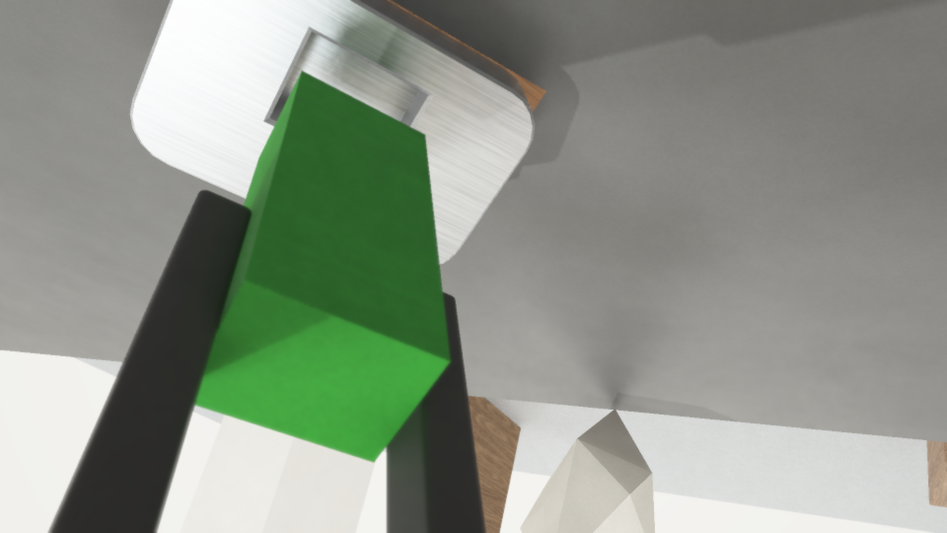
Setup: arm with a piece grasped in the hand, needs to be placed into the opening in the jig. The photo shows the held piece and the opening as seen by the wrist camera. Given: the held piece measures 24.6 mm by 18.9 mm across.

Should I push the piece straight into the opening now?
Yes. It's lined up and straight, so push it straight in.

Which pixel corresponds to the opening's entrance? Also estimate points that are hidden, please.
(349, 108)

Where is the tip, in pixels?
(342, 145)

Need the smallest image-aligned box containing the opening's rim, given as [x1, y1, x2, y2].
[268, 32, 428, 174]

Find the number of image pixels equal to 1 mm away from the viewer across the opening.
4.6

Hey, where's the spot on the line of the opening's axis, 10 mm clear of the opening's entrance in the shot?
(346, 127)

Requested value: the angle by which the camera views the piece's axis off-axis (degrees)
25 degrees

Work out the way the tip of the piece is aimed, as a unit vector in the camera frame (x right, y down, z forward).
[-0.10, -0.56, 0.82]

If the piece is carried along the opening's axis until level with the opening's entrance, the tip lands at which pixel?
(346, 107)
